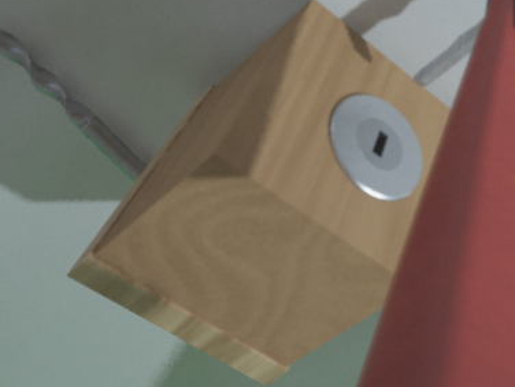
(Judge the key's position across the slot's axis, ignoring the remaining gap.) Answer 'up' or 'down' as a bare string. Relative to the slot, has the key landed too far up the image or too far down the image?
up
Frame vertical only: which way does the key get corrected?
Toward the bottom
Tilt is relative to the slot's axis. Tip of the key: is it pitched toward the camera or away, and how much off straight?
Toward, 2°
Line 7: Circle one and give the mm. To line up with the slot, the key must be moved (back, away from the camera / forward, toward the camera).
Forward, toward the camera, 11.0 mm
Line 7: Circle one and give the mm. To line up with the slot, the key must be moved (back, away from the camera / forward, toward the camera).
Forward, toward the camera, 11.0 mm
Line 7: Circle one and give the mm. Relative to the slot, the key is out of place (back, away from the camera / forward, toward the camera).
Back, away from the camera, 11.0 mm
